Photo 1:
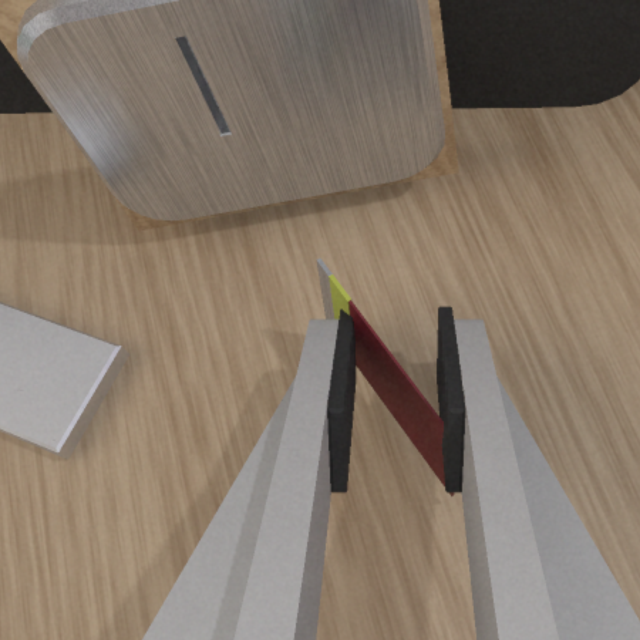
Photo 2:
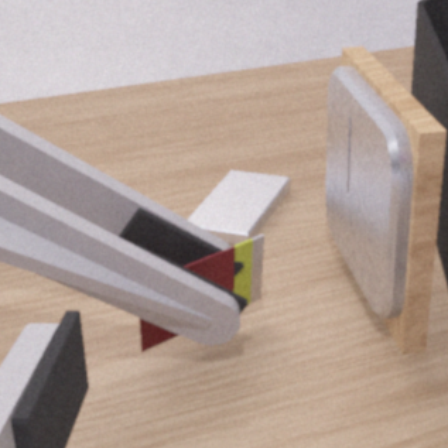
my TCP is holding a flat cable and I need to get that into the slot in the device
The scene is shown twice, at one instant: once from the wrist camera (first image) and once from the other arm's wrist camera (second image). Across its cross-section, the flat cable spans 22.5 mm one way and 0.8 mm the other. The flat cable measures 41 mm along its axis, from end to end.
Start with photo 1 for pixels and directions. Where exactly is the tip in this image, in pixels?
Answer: x=323, y=294
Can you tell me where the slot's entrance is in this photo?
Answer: x=204, y=89
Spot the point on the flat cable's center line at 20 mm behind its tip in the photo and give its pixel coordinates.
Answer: x=384, y=376
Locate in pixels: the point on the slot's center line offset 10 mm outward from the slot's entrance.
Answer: x=205, y=135
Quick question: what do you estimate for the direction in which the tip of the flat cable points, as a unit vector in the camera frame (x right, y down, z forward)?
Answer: [-0.55, -0.72, 0.41]
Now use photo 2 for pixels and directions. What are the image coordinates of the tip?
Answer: x=261, y=267
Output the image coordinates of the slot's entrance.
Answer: x=349, y=156
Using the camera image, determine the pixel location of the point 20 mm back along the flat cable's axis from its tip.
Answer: x=204, y=291
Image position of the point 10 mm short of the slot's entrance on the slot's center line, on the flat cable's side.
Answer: x=315, y=160
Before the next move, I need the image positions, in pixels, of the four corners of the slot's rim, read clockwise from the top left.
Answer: x=349, y=116, x=351, y=118, x=348, y=195, x=347, y=192
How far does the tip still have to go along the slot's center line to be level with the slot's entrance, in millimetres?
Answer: 28.8 mm
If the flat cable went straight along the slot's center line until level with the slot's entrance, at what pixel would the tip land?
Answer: x=358, y=256
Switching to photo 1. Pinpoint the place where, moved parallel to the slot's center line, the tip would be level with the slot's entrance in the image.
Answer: x=311, y=168
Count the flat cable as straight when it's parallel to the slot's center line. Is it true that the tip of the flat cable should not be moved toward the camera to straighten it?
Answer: No
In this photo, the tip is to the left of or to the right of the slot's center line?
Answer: right
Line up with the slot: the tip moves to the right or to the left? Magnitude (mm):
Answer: left, 18.4 mm
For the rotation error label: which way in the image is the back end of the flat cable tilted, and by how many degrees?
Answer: Right, 26°
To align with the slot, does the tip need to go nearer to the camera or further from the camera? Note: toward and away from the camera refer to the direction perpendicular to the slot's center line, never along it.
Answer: nearer
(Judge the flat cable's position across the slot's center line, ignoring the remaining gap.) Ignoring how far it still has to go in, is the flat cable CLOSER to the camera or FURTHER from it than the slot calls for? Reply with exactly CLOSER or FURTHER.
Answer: FURTHER
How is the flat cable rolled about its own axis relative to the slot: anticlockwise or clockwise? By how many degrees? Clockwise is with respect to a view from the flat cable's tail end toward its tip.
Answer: clockwise, 8°
